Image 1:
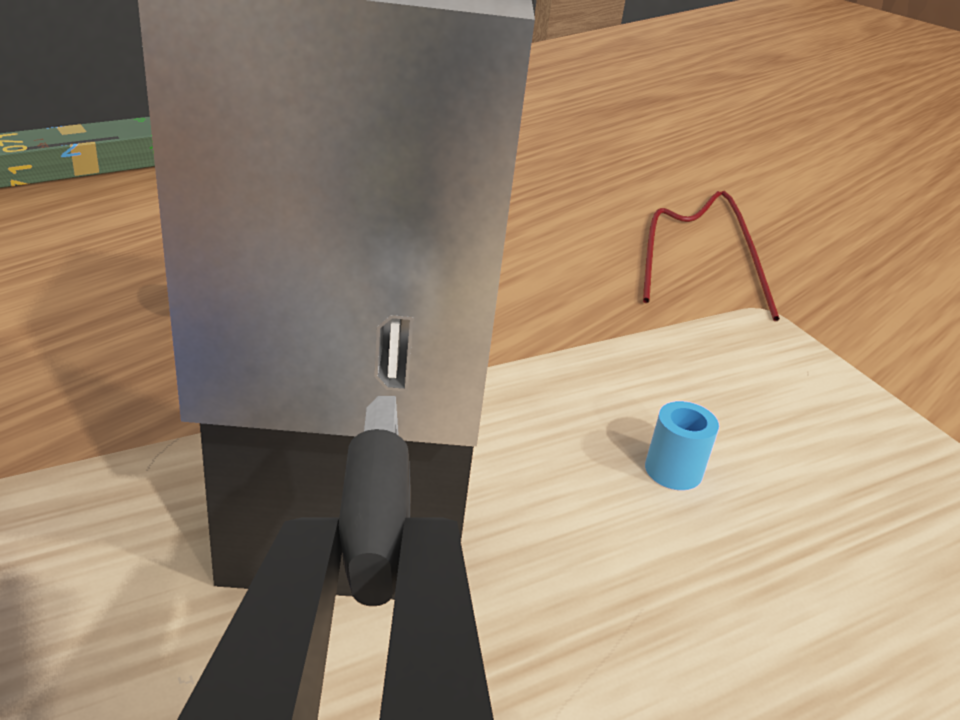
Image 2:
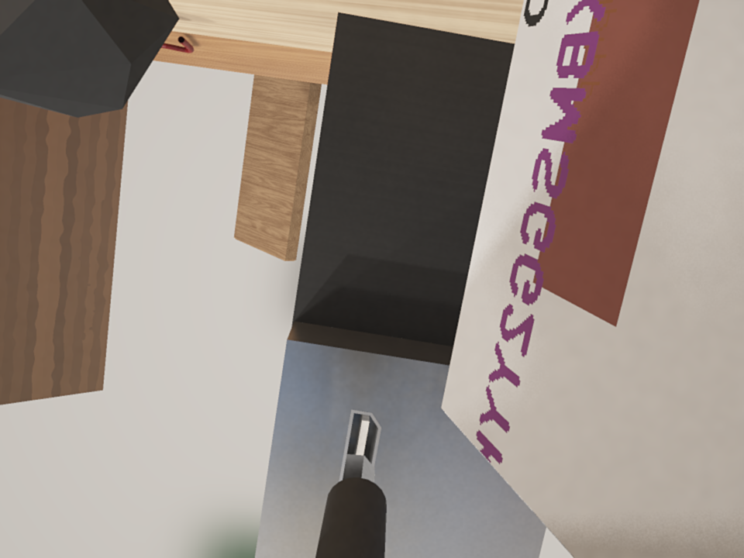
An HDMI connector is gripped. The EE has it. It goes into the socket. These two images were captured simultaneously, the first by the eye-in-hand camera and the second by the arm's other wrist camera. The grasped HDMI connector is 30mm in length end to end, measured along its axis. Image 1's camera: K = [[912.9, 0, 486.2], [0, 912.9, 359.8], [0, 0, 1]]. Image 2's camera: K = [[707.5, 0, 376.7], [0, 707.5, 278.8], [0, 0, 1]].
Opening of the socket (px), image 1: (393, 353)
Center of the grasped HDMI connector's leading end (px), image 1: (383, 431)
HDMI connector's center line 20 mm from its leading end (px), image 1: (375, 523)
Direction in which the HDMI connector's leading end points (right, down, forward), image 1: [-0.04, -0.57, 0.82]
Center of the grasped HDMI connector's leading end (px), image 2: (359, 495)
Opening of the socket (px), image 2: (360, 450)
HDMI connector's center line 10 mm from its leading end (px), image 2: (354, 531)
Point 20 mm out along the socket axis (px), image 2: (358, 509)
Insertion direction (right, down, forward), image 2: [0.00, -0.23, 0.97]
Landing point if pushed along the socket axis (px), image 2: (361, 441)
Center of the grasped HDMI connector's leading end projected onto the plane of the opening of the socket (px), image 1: (393, 362)

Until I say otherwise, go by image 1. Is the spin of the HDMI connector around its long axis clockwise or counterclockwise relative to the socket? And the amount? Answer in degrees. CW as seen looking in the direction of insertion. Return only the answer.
6° counterclockwise

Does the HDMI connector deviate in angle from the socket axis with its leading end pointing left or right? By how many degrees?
2° left

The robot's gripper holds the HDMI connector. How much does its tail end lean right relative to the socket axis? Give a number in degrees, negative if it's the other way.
2

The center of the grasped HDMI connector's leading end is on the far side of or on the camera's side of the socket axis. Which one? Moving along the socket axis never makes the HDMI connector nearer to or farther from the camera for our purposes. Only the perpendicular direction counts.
Far side

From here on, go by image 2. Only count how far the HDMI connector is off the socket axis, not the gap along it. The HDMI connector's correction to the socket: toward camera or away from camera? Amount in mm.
Away from camera, 1.8 mm.

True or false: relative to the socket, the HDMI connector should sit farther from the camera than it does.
True
